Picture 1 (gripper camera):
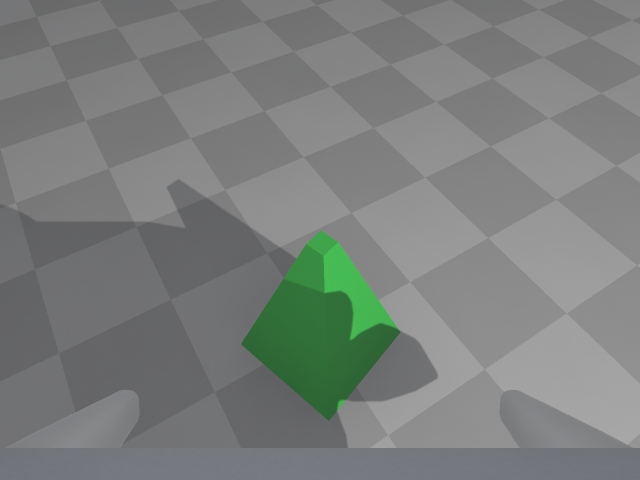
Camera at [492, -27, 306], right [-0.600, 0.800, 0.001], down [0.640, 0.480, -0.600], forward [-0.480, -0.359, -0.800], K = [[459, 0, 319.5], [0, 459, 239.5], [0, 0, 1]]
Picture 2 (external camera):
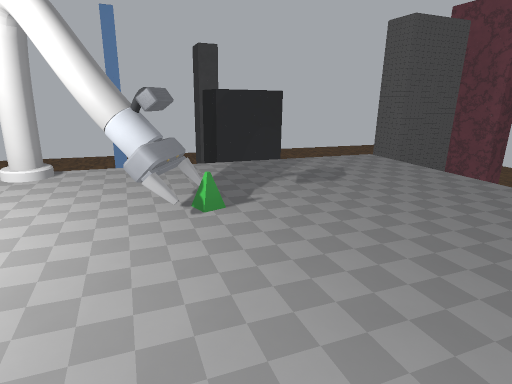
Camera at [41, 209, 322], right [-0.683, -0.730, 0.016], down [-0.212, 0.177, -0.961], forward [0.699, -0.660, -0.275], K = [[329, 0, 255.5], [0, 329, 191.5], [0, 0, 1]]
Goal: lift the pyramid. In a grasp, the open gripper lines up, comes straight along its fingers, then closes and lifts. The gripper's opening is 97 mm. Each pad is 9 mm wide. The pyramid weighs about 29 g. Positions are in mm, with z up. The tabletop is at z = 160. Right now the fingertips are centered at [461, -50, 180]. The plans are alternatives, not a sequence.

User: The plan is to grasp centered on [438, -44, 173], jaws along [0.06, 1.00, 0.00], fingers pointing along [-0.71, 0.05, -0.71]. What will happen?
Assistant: It's held firmly, and lifts cleanly.

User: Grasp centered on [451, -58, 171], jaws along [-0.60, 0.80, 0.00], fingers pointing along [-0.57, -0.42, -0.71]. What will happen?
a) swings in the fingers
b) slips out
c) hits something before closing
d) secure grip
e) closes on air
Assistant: b

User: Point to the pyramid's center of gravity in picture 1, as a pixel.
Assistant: [321, 316]

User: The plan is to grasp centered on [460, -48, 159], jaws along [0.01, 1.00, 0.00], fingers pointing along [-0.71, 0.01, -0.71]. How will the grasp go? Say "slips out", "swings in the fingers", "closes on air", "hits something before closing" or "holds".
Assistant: hits something before closing

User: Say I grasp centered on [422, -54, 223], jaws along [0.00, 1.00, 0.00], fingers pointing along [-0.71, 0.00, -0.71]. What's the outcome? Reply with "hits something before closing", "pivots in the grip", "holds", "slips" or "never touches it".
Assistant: never touches it

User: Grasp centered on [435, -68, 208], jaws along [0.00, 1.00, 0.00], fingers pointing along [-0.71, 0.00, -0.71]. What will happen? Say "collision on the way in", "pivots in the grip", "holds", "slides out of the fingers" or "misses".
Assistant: holds
